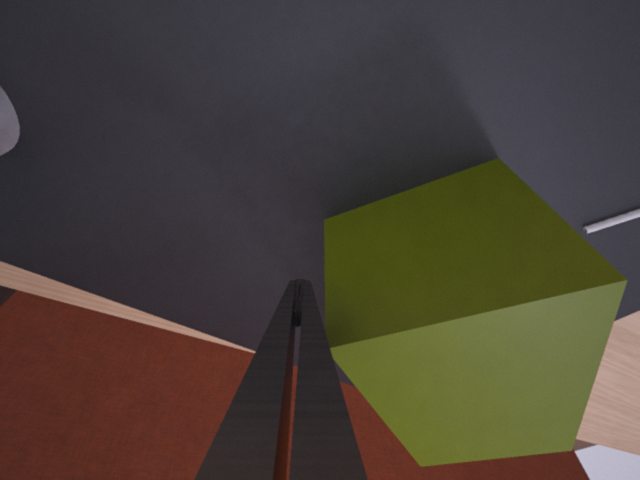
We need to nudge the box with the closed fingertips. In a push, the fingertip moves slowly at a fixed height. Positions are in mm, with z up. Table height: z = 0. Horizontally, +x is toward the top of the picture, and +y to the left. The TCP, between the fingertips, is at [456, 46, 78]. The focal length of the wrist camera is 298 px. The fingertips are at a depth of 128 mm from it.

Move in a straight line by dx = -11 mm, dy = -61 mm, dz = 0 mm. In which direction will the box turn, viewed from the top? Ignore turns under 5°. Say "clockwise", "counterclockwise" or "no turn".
clockwise

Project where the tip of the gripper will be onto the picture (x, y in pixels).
[436, 303]

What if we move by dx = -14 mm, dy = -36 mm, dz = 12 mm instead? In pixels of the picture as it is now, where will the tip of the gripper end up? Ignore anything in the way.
[384, 331]

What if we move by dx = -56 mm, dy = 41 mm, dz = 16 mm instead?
[224, 383]
